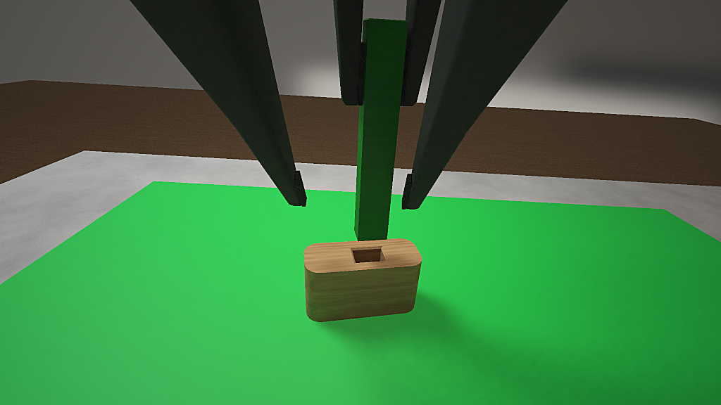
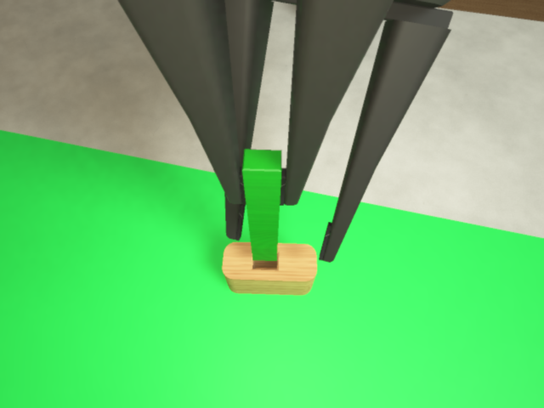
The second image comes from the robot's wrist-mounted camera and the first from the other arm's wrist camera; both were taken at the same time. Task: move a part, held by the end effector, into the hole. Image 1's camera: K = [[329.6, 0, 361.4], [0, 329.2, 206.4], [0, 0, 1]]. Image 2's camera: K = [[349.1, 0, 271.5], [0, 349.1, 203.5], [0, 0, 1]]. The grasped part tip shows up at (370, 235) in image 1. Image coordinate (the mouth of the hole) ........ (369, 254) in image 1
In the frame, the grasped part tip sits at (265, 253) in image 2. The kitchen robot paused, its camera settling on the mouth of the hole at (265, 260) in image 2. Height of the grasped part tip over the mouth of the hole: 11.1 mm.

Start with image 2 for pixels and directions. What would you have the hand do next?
It's lined up and straight, so guide it straight in.
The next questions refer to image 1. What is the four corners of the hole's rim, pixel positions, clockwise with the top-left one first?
(352, 249), (381, 247), (386, 259), (355, 261)
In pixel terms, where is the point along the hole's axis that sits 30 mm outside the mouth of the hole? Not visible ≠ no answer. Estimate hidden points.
(373, 199)
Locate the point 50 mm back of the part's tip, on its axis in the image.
(377, 131)
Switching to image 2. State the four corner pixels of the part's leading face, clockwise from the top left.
(254, 245), (276, 246), (276, 260), (253, 259)
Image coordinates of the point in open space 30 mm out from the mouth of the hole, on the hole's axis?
(264, 240)
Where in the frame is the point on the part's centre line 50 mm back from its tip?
(263, 212)
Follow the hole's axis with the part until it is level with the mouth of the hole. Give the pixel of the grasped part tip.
(265, 260)
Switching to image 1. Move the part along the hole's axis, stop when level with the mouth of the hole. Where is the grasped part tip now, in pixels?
(368, 254)
